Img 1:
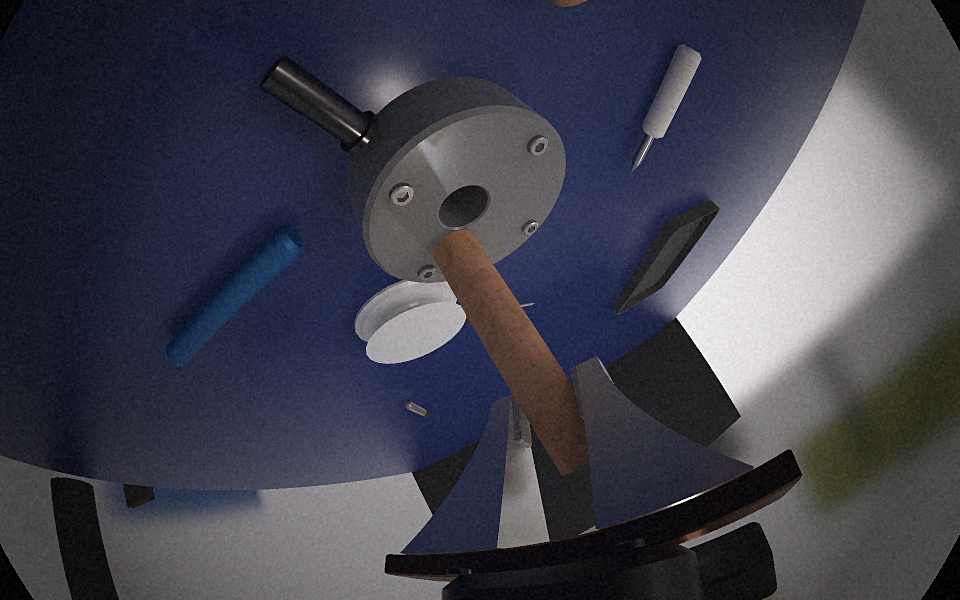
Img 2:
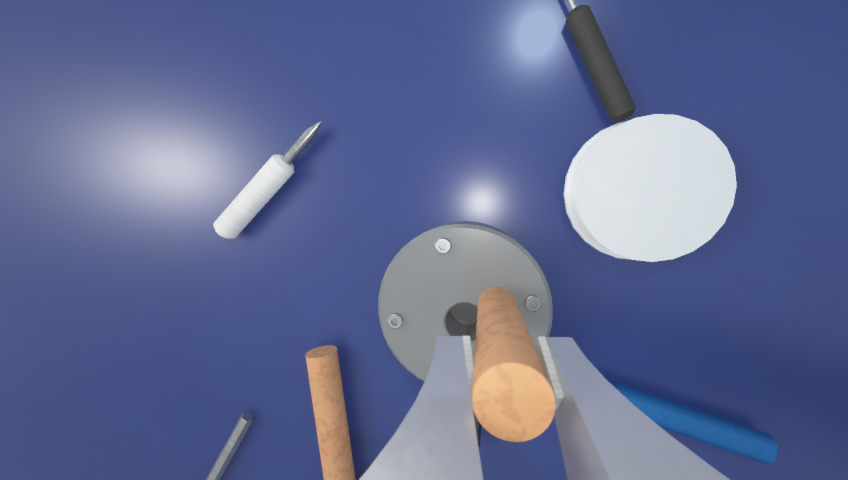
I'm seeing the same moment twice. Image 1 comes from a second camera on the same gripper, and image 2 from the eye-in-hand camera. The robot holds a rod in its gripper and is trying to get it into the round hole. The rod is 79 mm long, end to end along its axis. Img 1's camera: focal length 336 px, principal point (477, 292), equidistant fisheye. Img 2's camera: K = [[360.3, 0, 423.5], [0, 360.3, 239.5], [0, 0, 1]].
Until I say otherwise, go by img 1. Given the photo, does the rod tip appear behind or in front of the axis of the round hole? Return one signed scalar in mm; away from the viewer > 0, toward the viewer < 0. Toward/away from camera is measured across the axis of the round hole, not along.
11.9

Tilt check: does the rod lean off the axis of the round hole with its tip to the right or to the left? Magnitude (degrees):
1.0° left

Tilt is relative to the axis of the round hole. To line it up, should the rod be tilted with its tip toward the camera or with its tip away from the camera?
Tilt it 2.4° with its tip away from the camera.

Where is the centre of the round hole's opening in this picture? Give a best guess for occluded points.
(464, 208)

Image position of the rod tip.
(453, 246)

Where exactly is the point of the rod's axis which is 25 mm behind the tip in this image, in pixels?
(489, 304)

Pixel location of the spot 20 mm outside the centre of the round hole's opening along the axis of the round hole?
(495, 253)

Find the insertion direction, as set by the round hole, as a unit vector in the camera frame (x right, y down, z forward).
[-0.45, -0.77, 0.46]

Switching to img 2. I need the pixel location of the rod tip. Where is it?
(497, 305)

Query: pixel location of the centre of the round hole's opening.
(465, 323)

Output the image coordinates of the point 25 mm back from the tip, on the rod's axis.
(500, 323)

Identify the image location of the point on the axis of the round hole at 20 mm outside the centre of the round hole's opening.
(462, 341)

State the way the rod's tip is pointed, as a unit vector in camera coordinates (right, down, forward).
[0.16, -0.06, 0.99]

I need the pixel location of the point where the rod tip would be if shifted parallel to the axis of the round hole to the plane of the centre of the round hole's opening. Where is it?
(497, 304)

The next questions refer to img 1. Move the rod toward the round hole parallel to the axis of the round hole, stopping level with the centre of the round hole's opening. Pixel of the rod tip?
(451, 243)

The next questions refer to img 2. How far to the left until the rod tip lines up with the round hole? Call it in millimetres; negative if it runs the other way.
12.9
